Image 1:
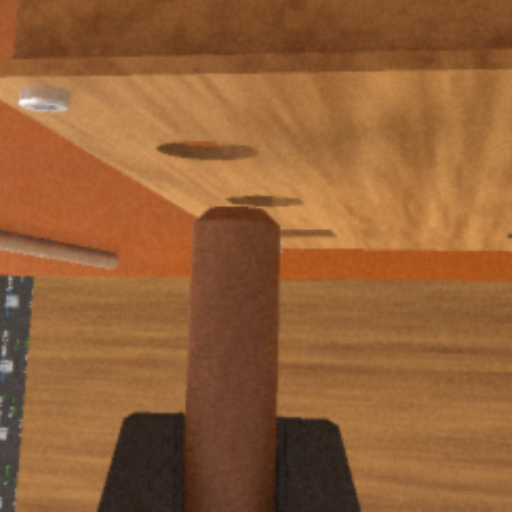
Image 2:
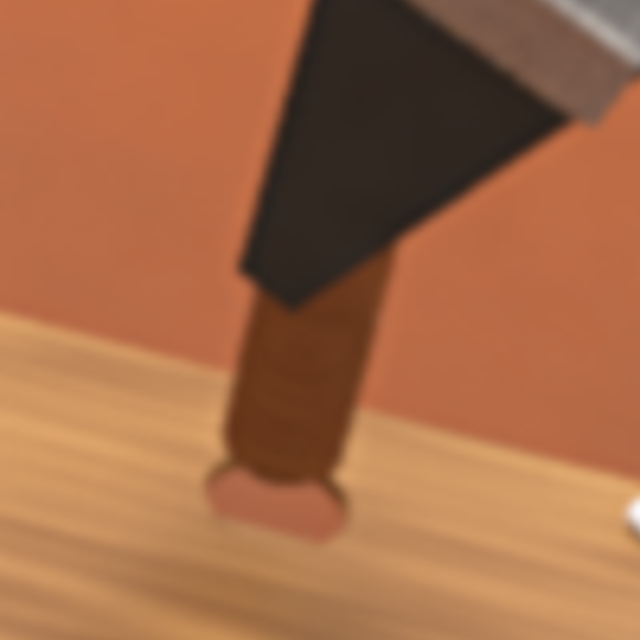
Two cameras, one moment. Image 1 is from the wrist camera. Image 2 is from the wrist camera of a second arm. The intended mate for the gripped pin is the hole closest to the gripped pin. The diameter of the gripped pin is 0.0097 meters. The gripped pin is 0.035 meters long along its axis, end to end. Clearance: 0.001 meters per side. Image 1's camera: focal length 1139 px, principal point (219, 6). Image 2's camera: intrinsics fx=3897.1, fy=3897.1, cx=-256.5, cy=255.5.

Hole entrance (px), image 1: (207, 151)
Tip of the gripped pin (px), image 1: (236, 210)
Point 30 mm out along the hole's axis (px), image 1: (197, 434)
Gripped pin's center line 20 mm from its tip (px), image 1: (231, 400)
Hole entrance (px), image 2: (277, 499)
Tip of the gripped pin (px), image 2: (278, 460)
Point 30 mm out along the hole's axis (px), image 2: (353, 194)
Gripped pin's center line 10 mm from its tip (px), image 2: (302, 359)
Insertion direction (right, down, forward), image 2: [-0.11, 0.80, 0.60]
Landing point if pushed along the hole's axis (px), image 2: (262, 523)
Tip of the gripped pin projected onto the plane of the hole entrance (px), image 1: (238, 151)

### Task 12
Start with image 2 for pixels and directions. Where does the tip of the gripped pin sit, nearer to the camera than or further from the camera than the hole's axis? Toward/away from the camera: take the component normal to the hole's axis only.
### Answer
Nearer
